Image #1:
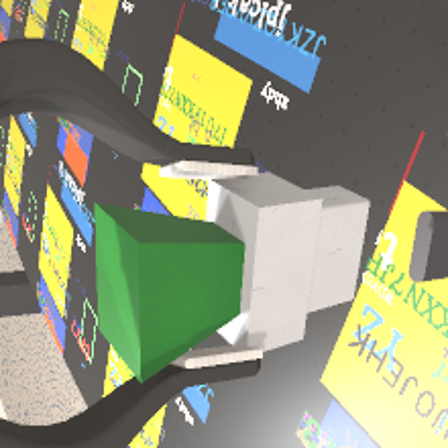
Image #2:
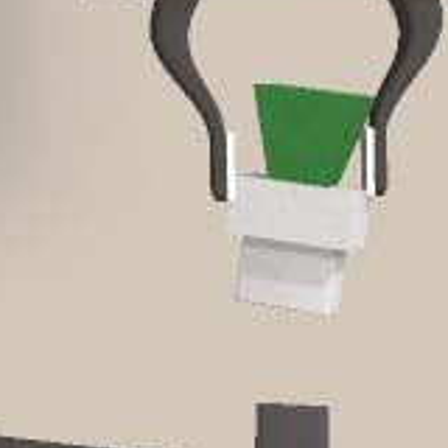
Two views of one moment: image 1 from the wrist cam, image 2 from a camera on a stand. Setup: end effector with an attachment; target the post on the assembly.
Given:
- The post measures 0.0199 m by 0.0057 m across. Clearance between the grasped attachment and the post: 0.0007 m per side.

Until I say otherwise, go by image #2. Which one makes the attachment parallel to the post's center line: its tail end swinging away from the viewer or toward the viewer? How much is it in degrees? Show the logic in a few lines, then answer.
If it were straight, the attachment would be seen about 84° from end-on
It's seen about 83° from end-on
Its tail end leans 84 - 83 = 1° toward the viewer, so its leading end points away from the viewer
=> Away, 1°
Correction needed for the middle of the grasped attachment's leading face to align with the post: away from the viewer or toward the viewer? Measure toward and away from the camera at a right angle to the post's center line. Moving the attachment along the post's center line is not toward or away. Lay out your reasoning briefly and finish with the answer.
Image #2: leading end at (286, 306), post at (292, 406)
Image #1: leading end at (345, 243), post at (421, 247)
Let g be the gap along the axis, d the offset away from image #2's camera, and s the offset to the right in image #2
s ≈ -2.3 mm
In image #2 it looks 26.7 mm out along the axis: 0.99 g + 0.15 d = 26.7
In image #1 it looks 17.9 mm out along the axis: 0.62 g - 0.77 d + 0.13 s = 17.9
Solving: g = 27.2 mm, d = -1.7 mm
=> Away
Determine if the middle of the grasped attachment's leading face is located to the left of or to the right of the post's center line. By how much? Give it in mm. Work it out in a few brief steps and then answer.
Leading end at (286, 306), post at (292, 406)
Gap along the axis ≈ 27.3 mm
Pushed straight on, it lands at (284, 406)
Its miss has a component of 8.5 px to the left
Scale that way ≈ 3.73 px/mm
Offset = 8.5 / 3.73 = 2.3 mm
=> Left, 2.3 mm
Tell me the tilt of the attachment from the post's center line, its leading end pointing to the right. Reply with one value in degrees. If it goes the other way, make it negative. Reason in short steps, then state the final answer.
Leading end at (286, 306)
50 mm back along its center line: (311, 121)
If it were straight, that would be at (290, 119)
The difference has a component of 20.6 px to the right
At about 3.79 px/mm, that's 20.6 / 3.79 = 5.4 mm
Its tail end leans asin(5.4 / 50) = 6° that way, so its leading end points to the left
=> -6
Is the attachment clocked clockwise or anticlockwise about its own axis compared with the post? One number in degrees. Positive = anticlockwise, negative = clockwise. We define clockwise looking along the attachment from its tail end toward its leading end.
-7
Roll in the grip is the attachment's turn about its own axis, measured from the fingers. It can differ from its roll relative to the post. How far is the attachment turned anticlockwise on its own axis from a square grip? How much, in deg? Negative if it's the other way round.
-24
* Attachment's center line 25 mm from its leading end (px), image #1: (260, 261)
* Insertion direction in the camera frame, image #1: [0.74, -0.07, 0.67]
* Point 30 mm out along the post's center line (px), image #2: (295, 295)
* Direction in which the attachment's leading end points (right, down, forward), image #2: [-0.12, 0.98, 0.13]
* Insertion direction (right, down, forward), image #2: [-0.01, 1.00, 0.10]
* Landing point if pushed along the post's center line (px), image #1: (417, 238)
